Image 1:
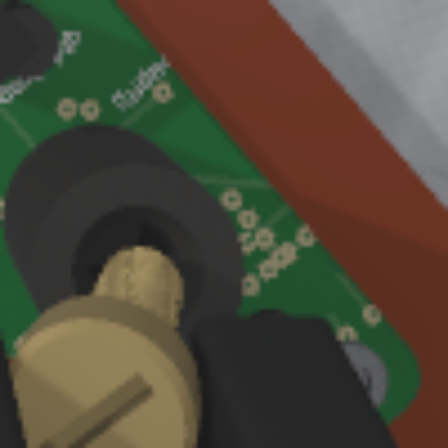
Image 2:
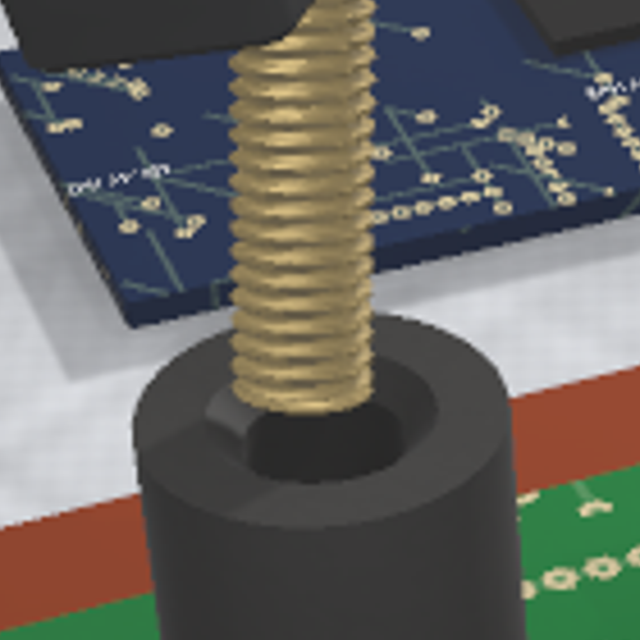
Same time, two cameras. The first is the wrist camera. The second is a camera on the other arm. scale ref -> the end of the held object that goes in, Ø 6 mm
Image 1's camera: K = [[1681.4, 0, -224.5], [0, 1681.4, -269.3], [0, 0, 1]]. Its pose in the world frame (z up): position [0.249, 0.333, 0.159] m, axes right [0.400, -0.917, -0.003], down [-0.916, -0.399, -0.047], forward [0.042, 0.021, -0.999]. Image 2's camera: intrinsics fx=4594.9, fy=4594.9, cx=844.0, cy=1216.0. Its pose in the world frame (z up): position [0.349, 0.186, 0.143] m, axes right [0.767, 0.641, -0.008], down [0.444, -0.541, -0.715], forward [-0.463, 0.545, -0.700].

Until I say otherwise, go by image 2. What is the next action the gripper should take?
Tilt the held object's back end 6.0° left and 17.0° closer to the camera, pivoting on its leading end. Move the held object 1 mm right. Then guide it straight in.
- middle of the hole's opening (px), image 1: (138, 272)
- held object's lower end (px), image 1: (142, 285)
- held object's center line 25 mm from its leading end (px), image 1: (99, 410)
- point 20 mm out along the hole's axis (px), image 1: (206, 360)
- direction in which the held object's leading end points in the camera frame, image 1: [0.31, 0.02, 0.95]
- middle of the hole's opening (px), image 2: (321, 415)
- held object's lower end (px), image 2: (302, 394)
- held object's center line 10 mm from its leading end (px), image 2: (302, 155)
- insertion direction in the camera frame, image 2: [0.01, 0.71, 0.70]
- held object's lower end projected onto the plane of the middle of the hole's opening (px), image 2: (304, 413)
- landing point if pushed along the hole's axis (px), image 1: (139, 282)

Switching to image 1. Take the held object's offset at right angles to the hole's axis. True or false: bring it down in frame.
False

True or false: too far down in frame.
True
